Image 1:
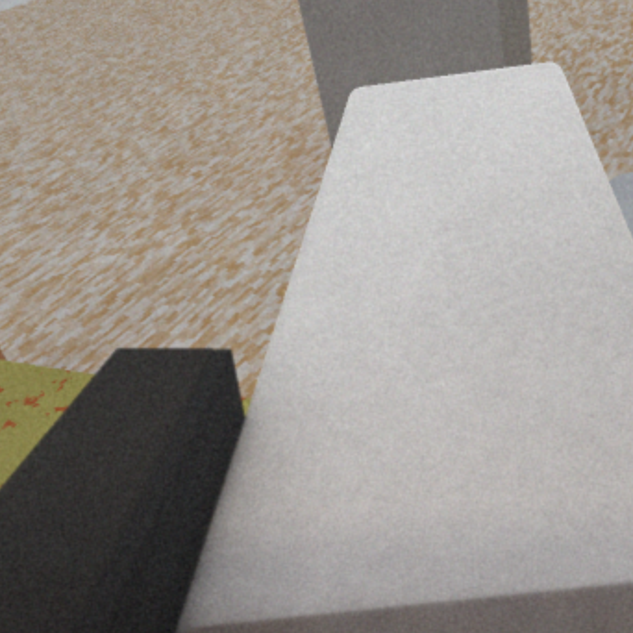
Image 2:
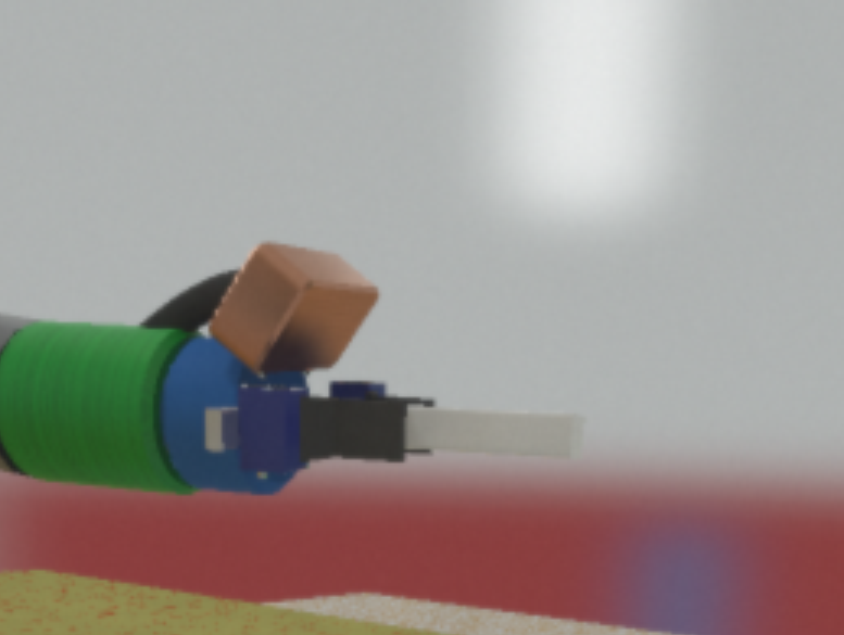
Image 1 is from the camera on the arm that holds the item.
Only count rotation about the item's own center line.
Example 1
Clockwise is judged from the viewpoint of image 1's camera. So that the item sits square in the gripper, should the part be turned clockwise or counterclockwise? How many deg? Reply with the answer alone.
Clockwise, 6.3°
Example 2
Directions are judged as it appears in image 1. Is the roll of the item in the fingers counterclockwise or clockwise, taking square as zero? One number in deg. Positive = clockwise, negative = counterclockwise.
-6.3
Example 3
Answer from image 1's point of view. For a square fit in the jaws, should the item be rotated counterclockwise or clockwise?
Clockwise
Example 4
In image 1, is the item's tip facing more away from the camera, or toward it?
Away
